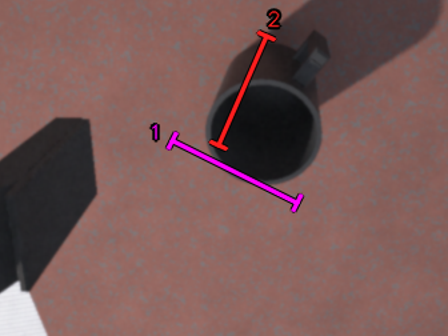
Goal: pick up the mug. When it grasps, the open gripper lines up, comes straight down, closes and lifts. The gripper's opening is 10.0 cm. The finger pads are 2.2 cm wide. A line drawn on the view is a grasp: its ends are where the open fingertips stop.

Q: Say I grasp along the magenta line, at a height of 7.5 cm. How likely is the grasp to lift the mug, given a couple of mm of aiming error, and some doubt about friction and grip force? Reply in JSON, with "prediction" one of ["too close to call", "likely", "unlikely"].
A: {"prediction": "unlikely"}
